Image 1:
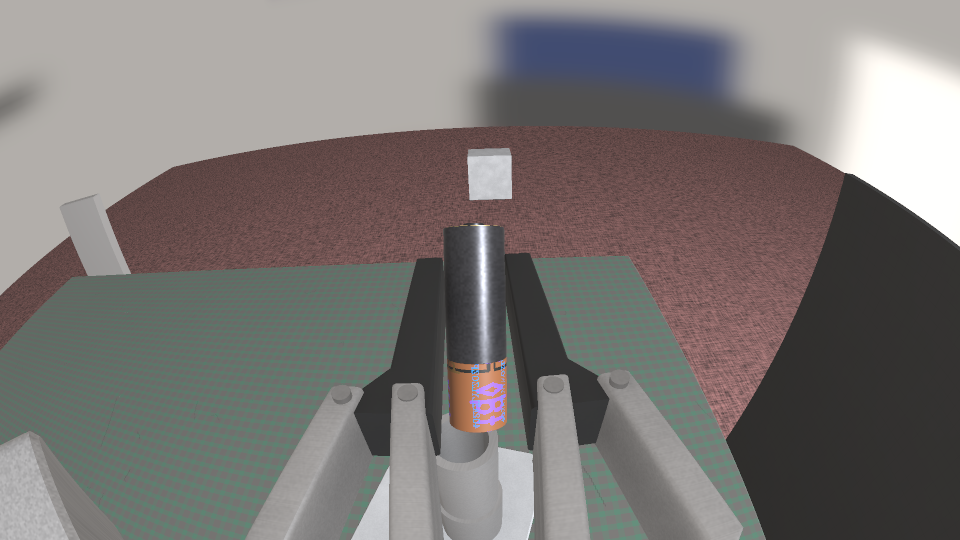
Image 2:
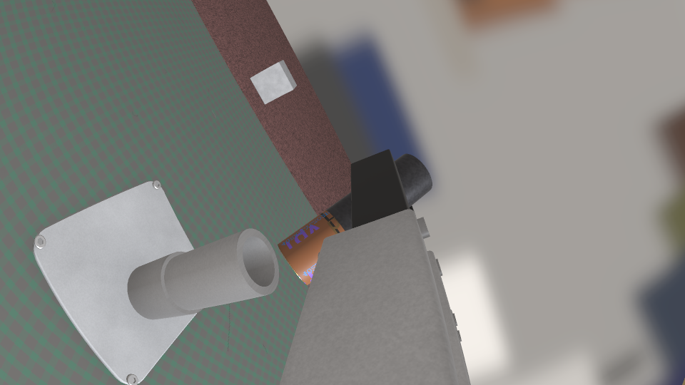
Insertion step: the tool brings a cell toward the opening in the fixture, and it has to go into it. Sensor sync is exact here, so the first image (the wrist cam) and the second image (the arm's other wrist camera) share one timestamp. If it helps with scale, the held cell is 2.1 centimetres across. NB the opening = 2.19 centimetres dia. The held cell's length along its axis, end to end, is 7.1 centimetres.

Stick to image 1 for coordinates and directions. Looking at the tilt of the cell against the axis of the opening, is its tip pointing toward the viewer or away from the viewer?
toward
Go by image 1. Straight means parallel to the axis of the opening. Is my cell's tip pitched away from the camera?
No.
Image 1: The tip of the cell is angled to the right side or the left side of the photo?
It is angled to the left side.
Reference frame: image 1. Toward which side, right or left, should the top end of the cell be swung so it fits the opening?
left
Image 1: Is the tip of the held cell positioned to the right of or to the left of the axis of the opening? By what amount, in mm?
right, 7.2 mm
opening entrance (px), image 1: (460, 439)
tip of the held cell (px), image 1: (478, 421)
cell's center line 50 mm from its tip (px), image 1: (474, 285)
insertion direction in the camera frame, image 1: [0.04, 0.85, 0.53]
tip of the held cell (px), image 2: (291, 265)
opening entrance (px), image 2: (259, 261)
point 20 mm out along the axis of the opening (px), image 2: (300, 248)
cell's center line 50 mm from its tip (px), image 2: (384, 196)
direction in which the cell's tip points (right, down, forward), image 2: [-0.79, 0.56, -0.23]
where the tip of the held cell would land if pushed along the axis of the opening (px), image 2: (269, 271)
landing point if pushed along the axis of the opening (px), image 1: (479, 438)
